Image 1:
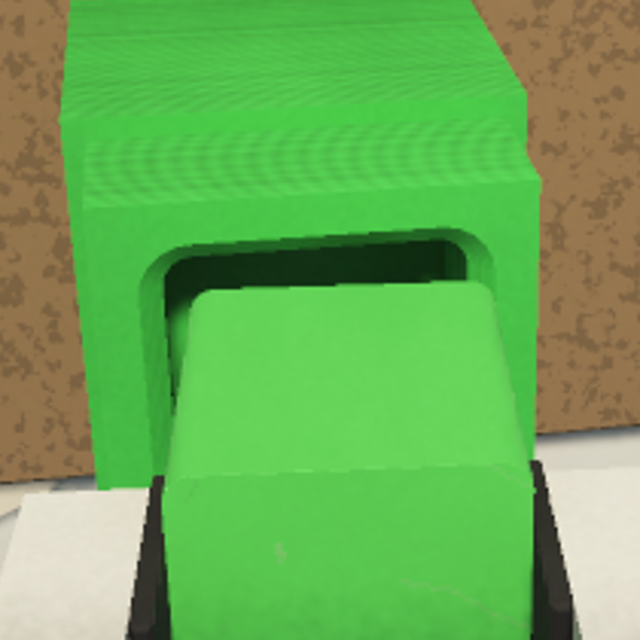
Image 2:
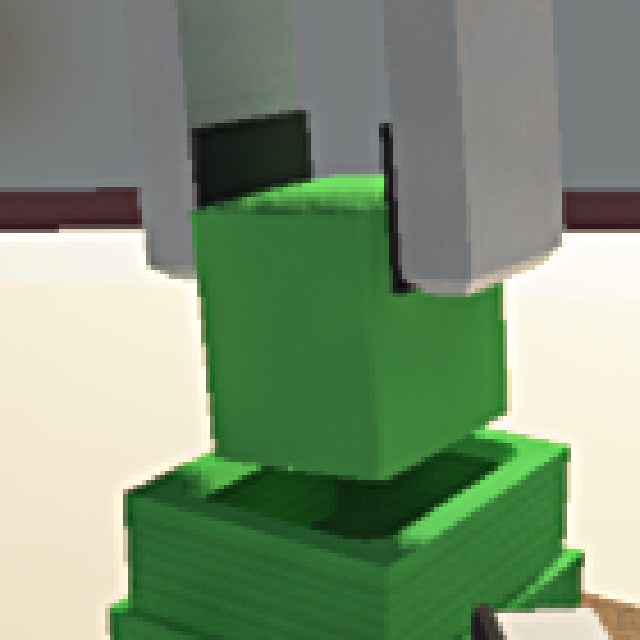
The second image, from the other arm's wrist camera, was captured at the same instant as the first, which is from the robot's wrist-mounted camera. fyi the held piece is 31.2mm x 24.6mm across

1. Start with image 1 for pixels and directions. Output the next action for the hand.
Swing the held piece's back end 5° to the right and 2° further from the camera, pivoting on its leading end. Move the held piece 1 mm to the left. Then slide it straight in.
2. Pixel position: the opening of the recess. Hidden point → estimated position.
(325, 426)
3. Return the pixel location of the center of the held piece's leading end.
(348, 453)
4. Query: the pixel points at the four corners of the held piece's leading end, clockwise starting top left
(189, 290), (494, 280), (492, 600), (211, 614)
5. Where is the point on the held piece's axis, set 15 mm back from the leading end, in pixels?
(351, 551)
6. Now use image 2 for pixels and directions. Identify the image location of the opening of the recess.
(355, 467)
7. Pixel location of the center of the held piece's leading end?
(365, 433)
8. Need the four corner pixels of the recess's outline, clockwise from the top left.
(190, 487), (342, 411), (510, 449), (371, 536)
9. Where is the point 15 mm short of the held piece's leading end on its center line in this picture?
(357, 311)
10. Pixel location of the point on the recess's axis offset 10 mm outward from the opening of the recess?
(355, 390)
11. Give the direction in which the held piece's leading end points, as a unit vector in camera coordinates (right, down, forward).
[0.08, 0.96, 0.28]
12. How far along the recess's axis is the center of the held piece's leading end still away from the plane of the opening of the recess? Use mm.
5 mm
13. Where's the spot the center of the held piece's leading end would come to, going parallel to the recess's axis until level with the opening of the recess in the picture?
(365, 470)
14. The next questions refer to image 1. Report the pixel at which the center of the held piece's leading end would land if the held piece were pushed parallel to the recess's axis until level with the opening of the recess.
(342, 424)
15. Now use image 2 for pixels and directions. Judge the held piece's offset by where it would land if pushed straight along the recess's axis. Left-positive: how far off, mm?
-1 mm
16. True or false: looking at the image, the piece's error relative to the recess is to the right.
True
